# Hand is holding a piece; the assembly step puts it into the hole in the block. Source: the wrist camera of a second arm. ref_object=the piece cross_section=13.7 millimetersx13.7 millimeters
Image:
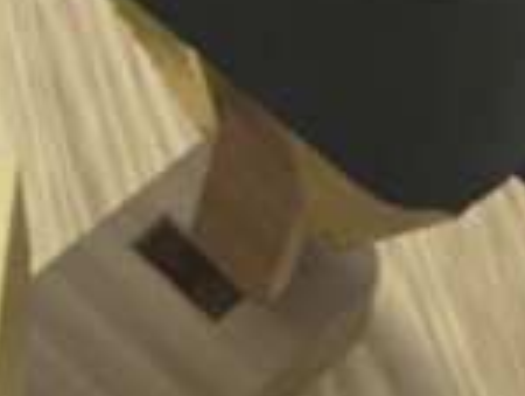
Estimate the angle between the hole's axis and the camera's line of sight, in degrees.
31 deg
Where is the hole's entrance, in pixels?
x=217, y=246
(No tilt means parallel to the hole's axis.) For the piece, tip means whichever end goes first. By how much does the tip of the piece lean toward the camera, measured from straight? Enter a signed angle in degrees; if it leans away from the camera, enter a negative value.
-5°
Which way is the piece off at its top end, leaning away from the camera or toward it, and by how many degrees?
Toward the camera, 5°
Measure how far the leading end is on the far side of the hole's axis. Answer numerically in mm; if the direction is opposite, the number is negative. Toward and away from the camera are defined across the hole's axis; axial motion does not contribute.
+0.3
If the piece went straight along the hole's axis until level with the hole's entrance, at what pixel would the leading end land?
x=260, y=246
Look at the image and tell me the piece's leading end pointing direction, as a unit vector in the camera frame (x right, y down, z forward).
[-0.15, 0.52, 0.84]
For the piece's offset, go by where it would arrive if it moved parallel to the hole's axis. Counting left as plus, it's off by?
-5.7 mm
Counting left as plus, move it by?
5.7 mm
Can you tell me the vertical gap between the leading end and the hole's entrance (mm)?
1.2 mm
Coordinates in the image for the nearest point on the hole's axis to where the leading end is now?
x=217, y=242
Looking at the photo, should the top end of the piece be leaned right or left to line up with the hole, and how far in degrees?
Left, 7°
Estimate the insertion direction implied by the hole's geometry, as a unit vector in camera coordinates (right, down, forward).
[-0.03, 0.61, 0.79]
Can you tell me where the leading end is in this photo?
x=260, y=242
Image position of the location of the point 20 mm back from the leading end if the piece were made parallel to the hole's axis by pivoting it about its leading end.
x=266, y=157
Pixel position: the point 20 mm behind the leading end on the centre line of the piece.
x=286, y=171
